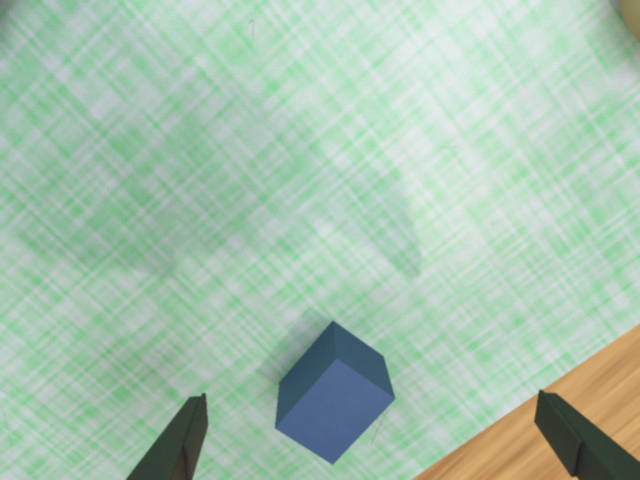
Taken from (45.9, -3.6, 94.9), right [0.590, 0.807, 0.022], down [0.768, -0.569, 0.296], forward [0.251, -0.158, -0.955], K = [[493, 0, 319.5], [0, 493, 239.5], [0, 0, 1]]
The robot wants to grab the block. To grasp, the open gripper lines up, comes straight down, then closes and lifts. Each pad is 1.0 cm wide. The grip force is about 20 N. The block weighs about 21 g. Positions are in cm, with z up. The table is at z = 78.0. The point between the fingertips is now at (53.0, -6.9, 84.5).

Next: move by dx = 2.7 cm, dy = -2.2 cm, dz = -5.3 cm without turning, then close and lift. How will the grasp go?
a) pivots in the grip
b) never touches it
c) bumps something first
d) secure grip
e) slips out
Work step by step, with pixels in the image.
Open fingertips: (237, 400) and (457, 398)
Their height above the table: 1.1 cm
Way in: clear.
The fingers overlap it by 1.6 cm from their tips.
Width at the pads: 3.3 cm
Once gripped, the pads press on it about 10° from head-on.
Weight: about 21 g
Center of mass: (332, 389), 0.7 cm horizontally from the middle of where it's gripped
The pads can hold that.
Answer: d

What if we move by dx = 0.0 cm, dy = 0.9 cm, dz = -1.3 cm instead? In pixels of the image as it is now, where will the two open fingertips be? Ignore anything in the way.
(242, 361) and (542, 358)
